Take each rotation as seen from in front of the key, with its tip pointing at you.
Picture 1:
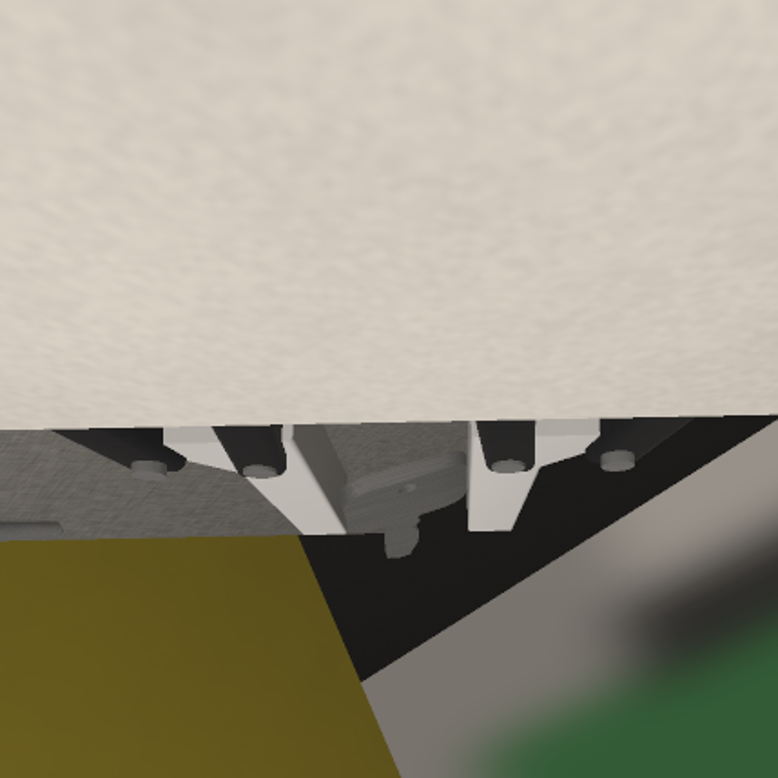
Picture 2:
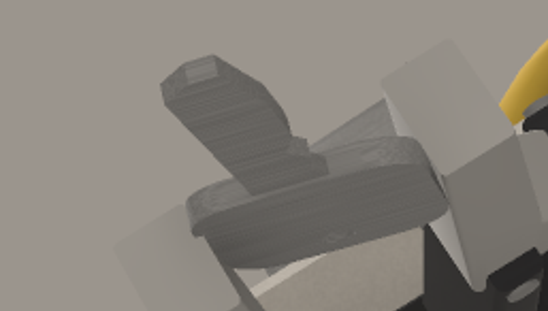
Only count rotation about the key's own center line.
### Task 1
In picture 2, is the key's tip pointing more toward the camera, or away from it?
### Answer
Toward

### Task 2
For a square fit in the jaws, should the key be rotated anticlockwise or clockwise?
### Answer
Anticlockwise
